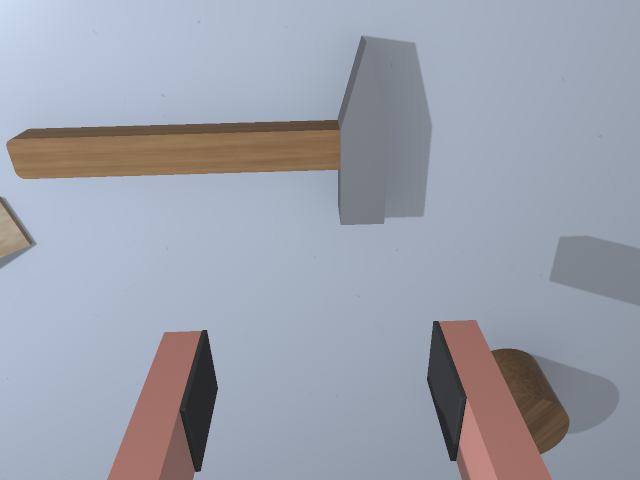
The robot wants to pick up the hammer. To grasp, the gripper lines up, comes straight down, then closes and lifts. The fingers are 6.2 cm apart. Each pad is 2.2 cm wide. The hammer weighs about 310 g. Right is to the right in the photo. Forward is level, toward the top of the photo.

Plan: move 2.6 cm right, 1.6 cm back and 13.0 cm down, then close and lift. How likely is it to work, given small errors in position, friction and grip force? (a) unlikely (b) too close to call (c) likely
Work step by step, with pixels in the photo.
Open fingertips: (305, 209) and (420, 205)
Their height above the table: 1.1 cm
Way in: clear.
The fingers overlap it by 1.2 cm from their tips.
Width at the pads: 2.2 cm
Once gripped, the pads press on it head-on.
Weight: about 310 g
Center of mass: (342, 151), 3.2 cm horizontally from the middle of where it's gripped
The pads can hold that.
Answer: c
